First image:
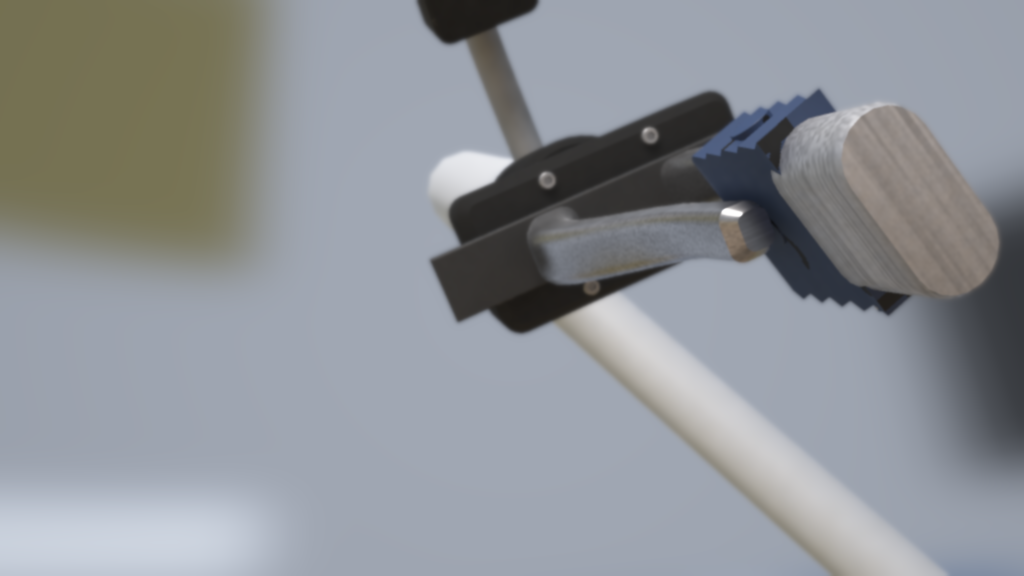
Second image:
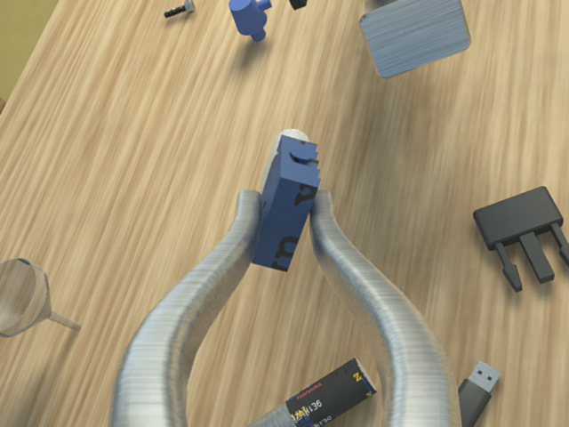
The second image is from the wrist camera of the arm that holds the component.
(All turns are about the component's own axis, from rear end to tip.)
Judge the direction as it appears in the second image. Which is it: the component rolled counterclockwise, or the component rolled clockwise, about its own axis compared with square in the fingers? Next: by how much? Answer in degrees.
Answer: 17° clockwise

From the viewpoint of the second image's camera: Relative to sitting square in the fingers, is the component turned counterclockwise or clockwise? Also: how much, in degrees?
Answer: 17° clockwise
